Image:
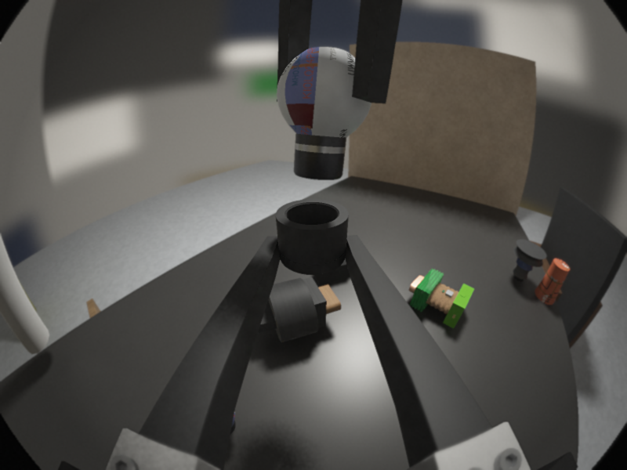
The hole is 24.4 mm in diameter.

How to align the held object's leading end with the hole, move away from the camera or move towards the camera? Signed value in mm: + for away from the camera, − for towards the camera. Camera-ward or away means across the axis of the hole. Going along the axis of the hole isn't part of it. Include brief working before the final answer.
Leading end at (317, 174), hole at (312, 212)
Gap along the axis ≈ 18.3 mm
Pushed straight in, it lands at (317, 212)
Its miss has a component of 0.8 px towards the camera
Scale that way ≈ 0.89 px/mm
Offset = 0.8 / 0.89 = 0.9 mm
So: +0.9
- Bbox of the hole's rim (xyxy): [286, 202, 337, 224]
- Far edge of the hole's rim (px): (312, 202)
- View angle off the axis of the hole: 66°
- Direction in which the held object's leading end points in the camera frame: [-0.08, 0.90, 0.42]
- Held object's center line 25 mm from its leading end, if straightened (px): (317, 117)
